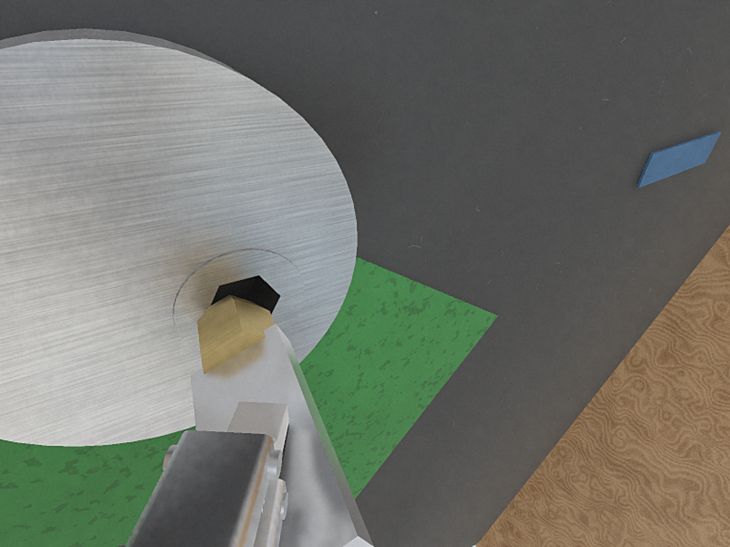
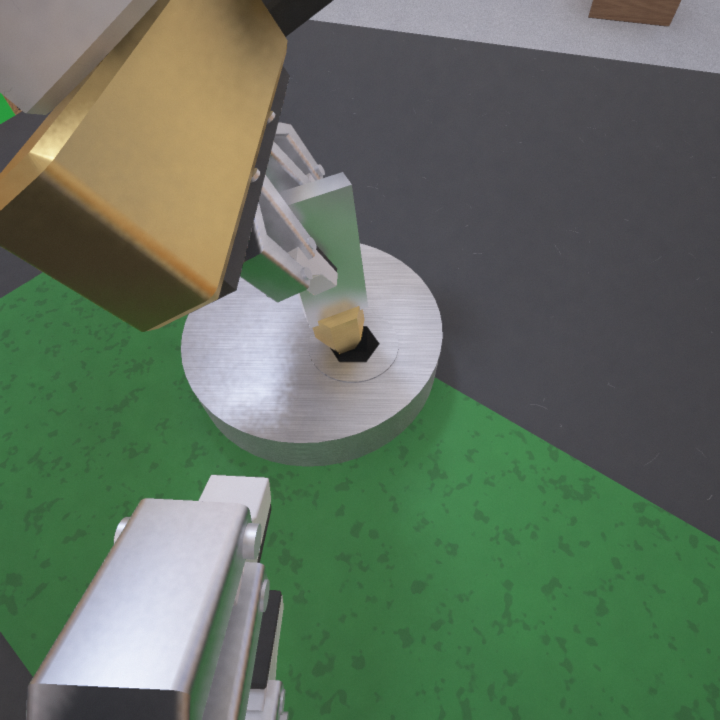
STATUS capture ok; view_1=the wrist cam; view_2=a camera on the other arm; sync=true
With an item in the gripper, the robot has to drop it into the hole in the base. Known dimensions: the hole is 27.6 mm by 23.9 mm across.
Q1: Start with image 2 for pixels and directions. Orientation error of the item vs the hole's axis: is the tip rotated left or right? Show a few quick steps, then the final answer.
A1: Tip at (343, 341)
50 mm back along its center line: (326, 268)
If it were straight, that would be at (337, 269)
The difference has a component of 10.5 px left
At about 2.35 px/mm, that's 10.5 / 2.35 = 4.5 mm
Its tail end leans asin(4.5 / 50) = 5° that way, so its tip points right
=> right
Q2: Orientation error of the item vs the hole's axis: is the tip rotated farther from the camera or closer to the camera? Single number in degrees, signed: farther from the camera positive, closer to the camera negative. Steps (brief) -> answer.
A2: Tip at (343, 341)
50 mm back along its center line: (326, 268)
If it were straight, that would be at (337, 269)
The difference has a component of 2.5 px farther from the camera
At about 1.63 px/mm, that's 2.5 / 1.63 = 1.5 mm
Its tail end leans asin(1.5 / 50) = 2° that way, so its tip points closer to the camera
=> -2
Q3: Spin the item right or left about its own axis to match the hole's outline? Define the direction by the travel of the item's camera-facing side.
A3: left
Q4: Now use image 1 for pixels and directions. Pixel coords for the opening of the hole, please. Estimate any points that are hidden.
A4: (244, 306)
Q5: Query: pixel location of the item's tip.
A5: (230, 312)
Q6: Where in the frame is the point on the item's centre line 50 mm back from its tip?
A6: (259, 427)
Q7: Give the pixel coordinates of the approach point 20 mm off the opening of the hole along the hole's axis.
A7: (261, 341)
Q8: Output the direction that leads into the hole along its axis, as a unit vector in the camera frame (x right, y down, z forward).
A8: [-0.49, -0.52, 0.70]
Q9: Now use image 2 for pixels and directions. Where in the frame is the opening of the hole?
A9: (353, 343)
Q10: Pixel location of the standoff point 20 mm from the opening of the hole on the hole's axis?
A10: (352, 318)
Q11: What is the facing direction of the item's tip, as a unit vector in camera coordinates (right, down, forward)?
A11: [0.11, 0.59, 0.80]
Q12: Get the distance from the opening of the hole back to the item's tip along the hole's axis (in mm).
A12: 1.3 mm
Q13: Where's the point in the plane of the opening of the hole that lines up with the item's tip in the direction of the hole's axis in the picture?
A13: (343, 343)
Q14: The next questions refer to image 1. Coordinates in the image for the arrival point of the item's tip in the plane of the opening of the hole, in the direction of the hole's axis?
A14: (229, 310)
